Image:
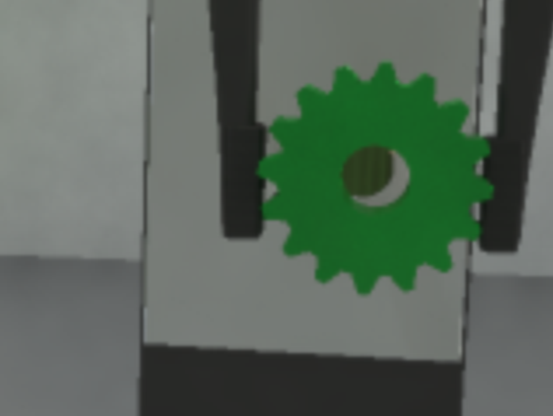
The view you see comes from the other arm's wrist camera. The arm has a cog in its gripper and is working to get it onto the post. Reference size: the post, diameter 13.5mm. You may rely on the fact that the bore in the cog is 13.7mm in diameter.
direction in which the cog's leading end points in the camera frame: [0.06, -0.12, 0.99]
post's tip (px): (362, 165)
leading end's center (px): (375, 173)
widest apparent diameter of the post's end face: 63 px
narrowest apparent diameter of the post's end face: 62 px
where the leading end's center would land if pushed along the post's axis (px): (376, 167)
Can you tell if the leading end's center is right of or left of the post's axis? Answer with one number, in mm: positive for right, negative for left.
2.8
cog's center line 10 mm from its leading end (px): (374, 179)
